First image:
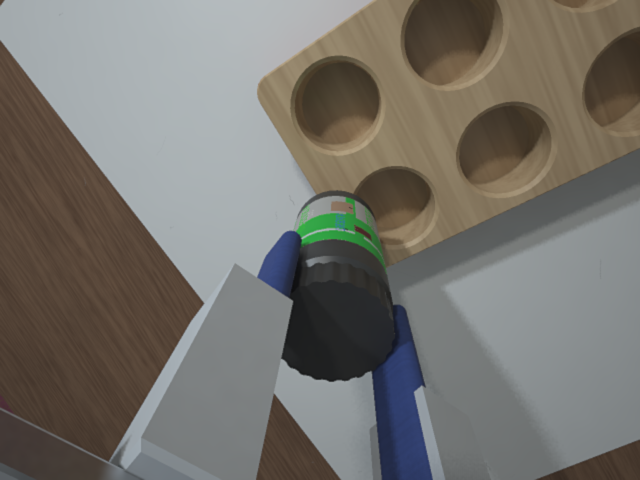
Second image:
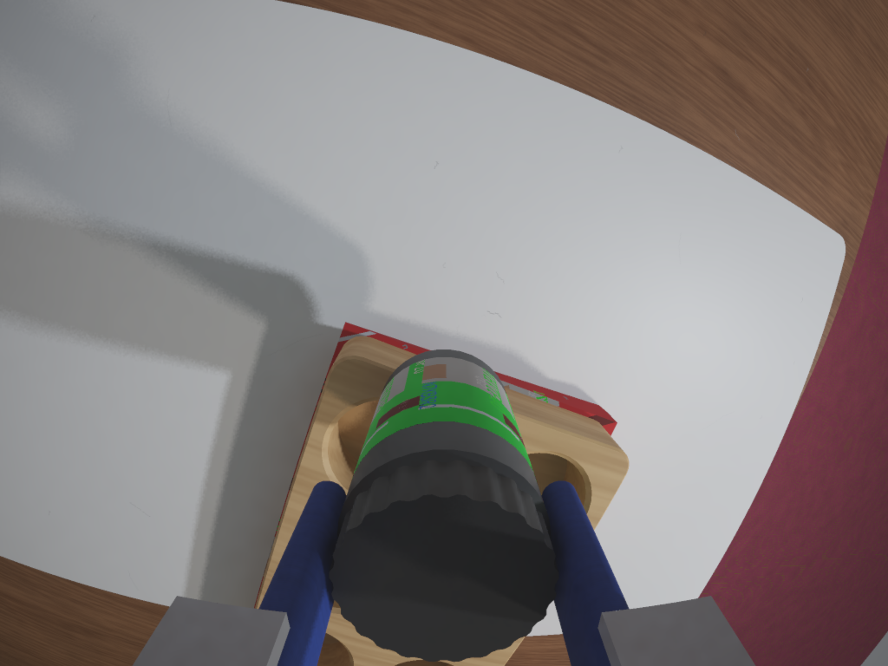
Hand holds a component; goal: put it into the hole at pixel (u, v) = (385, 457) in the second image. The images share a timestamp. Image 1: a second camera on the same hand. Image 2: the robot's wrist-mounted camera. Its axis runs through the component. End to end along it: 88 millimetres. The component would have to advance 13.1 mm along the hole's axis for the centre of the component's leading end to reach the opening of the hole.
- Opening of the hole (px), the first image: [394, 209]
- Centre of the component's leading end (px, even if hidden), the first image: [335, 227]
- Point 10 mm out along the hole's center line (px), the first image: [395, 215]
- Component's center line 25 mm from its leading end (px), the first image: [335, 248]
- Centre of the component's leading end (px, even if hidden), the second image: [444, 409]
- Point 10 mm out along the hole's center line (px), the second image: [384, 469]
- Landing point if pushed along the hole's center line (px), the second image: [442, 396]
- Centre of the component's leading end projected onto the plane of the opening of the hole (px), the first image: [337, 219]

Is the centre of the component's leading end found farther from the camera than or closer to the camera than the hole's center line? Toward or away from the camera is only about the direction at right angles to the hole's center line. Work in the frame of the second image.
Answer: Closer

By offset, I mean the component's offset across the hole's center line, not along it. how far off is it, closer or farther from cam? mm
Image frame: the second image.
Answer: closer, 24.5 mm

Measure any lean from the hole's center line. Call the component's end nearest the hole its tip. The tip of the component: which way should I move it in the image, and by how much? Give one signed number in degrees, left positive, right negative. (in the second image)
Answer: 3°

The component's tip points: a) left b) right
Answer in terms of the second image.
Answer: b
